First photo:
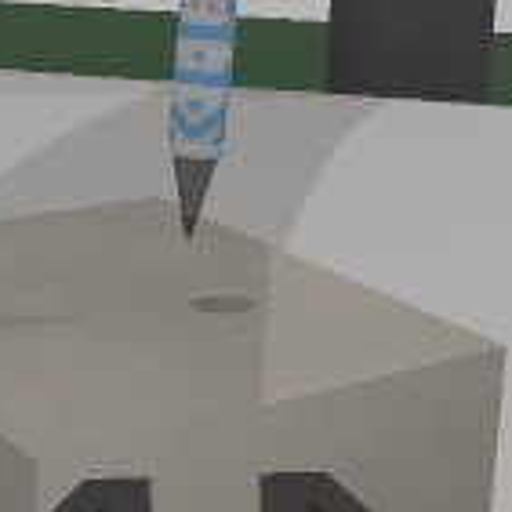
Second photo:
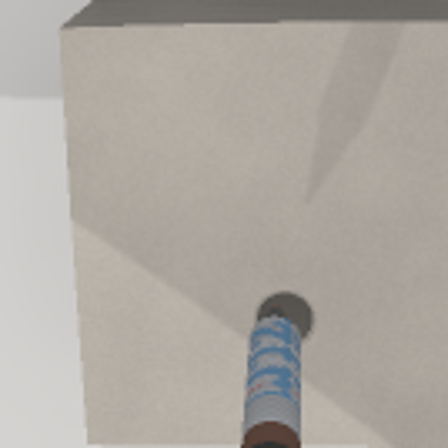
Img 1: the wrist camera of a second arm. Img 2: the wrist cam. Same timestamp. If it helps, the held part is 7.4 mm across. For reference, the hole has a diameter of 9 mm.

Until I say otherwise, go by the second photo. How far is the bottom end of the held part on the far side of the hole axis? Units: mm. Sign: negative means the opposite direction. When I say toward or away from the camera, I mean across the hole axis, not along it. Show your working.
The second photo: leading end at [276, 305], hole at [285, 320]
The first photo: leading end at [188, 237], hole at [220, 301]
Let g be the gap along the axis, d the offset away from the second photo's camera, and s the offset to the right in the second photo
s ≈ -1.6 mm
In the second photo it looks -2.1 mm out along the axis: 0.36 g + 0.93 d + 0.01 s = -2.1
In the first photo it looks 8.5 mm out along the axis: 0.95 g + 0.16 d + 0.28 s = 8.5
Solving: g = 10.5 mm, d = -6.3 mm
So: -6.3

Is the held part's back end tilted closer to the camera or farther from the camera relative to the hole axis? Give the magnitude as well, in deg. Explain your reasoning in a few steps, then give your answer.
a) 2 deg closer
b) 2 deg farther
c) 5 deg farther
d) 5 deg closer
If it were straight, the held part would be seen about 20° from end-on
It's seen about 25° from end-on
Its back end leans 25 - 20 = 5° farther from the camera, so its leading end points closer to the camera
So: c

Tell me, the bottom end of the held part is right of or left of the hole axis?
Left

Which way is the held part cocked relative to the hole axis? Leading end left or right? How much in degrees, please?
Left, 2 deg

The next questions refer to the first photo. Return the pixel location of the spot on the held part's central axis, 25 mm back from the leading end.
[204, 52]

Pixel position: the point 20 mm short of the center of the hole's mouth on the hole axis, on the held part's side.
[224, 162]

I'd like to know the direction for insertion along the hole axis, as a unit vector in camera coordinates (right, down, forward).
[-0.02, 0.95, 0.32]

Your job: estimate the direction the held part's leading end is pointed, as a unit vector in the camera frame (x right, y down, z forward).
[-0.09, 0.96, 0.26]

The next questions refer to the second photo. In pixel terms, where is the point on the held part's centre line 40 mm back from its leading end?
[271, 440]

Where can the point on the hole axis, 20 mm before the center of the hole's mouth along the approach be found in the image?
[280, 368]

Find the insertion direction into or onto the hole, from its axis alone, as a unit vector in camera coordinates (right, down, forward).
[0.09, -0.40, 0.91]

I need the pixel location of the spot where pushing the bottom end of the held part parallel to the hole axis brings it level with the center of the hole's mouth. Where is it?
[278, 282]

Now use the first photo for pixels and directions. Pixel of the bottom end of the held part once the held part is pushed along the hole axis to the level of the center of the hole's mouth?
[186, 310]
